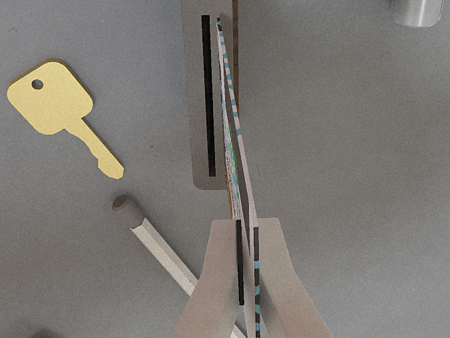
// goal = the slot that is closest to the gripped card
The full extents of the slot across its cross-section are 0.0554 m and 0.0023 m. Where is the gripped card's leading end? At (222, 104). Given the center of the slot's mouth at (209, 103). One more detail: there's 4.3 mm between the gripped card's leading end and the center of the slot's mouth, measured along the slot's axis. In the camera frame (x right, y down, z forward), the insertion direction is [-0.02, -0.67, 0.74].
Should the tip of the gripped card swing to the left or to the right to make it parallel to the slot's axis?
right

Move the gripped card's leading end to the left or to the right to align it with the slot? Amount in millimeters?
left, 4 mm

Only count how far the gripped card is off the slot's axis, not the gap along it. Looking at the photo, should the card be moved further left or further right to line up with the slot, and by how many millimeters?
Further left, 4 mm

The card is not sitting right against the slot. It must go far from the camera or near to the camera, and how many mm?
Far from the camera, by 2 mm.

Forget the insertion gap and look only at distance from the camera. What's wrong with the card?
Too close to the camera.

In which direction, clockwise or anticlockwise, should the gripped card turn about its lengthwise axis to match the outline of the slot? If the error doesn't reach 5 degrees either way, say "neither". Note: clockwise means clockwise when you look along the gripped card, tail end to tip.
neither

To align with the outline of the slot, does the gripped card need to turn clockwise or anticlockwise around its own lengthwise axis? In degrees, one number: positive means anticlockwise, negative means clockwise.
-1.3

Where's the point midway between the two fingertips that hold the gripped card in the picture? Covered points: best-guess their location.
(246, 240)

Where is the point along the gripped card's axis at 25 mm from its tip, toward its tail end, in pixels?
(230, 153)

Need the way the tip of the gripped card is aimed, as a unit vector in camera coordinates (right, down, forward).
[-0.11, -0.67, 0.74]

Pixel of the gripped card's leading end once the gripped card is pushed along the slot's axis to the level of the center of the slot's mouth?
(222, 97)
